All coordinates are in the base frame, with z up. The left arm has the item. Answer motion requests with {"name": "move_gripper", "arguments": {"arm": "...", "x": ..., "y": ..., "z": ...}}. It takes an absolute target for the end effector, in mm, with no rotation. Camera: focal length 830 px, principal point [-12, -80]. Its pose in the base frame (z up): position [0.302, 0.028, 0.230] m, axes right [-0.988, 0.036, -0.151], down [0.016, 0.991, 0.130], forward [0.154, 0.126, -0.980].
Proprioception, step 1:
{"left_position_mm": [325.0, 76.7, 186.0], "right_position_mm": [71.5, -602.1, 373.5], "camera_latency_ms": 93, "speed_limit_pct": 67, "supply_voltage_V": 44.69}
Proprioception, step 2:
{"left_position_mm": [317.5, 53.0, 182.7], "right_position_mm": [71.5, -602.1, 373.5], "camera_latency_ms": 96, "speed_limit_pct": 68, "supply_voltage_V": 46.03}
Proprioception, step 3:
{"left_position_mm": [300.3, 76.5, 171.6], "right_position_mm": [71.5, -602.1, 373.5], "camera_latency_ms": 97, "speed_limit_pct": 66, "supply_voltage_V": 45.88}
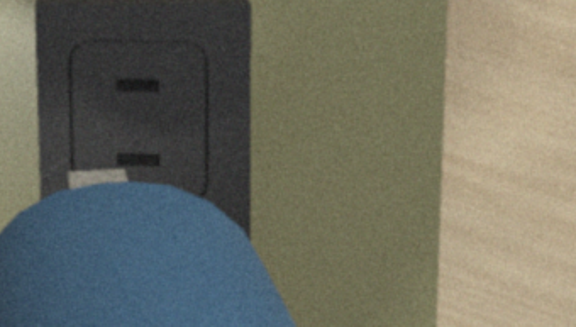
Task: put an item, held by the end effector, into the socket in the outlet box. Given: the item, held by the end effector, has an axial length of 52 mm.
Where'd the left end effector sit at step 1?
[325.0, 76.7, 186.0]
